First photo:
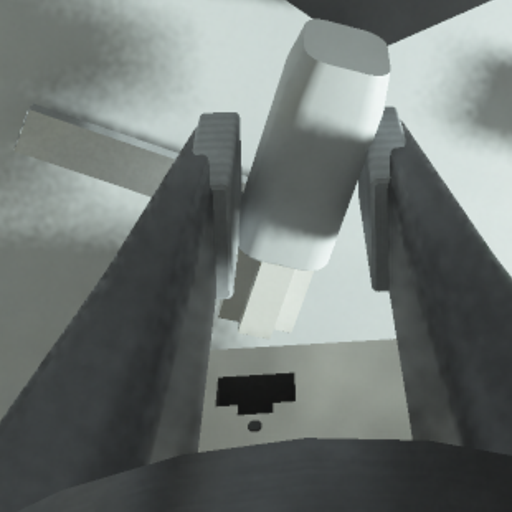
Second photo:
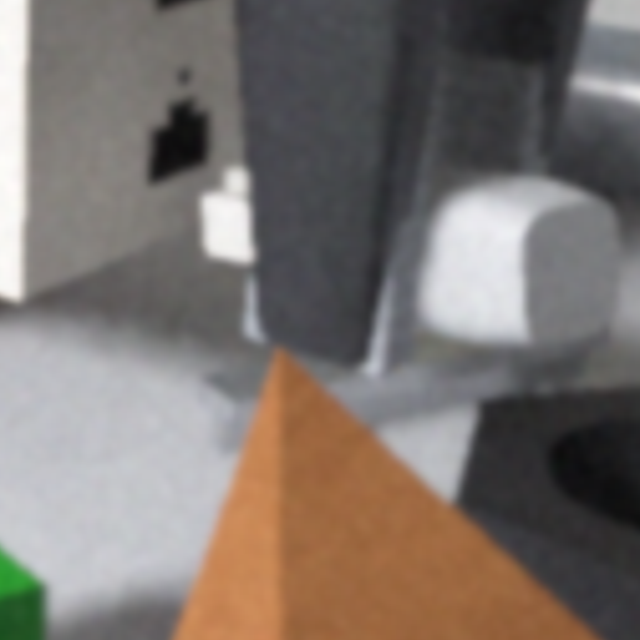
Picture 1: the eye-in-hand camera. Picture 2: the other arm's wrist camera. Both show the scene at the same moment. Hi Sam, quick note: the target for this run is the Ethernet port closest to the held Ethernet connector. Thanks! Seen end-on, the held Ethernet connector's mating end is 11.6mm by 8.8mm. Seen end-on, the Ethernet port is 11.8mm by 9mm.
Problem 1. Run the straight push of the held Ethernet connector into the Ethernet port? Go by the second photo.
Not yet. Tilt the held Ethernet connector's back end 3.6 degrees down in the image and 20.0 degrees farther from the camera, pivoting on its tip. Shift the held Ethernet connector 5.4 mm up in the image and 2.2 mm closer to the camera. Then slide it straight in.
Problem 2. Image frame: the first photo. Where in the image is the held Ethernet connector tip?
(255, 310)
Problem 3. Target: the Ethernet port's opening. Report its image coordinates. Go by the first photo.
(256, 389)
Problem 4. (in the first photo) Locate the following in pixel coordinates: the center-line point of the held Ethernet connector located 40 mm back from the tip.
(330, 95)
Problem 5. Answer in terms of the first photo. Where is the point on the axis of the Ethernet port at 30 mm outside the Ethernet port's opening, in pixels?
(250, 204)
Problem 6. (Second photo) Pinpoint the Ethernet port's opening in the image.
(180, 147)
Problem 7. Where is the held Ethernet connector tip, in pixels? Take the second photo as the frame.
(245, 214)
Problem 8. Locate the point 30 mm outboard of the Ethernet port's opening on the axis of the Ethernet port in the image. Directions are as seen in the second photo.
(413, 206)
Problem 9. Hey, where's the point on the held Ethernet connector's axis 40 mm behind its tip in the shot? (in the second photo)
(507, 260)
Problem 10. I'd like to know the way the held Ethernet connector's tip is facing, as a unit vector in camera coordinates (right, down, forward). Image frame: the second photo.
[-0.51, -0.13, 0.85]
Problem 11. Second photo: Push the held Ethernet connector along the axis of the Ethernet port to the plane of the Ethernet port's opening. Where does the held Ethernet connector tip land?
(177, 195)
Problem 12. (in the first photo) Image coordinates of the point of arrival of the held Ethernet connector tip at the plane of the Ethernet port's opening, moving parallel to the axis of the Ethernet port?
(257, 365)
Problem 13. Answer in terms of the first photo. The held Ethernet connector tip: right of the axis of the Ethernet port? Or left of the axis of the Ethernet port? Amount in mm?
Right, 0.3 mm
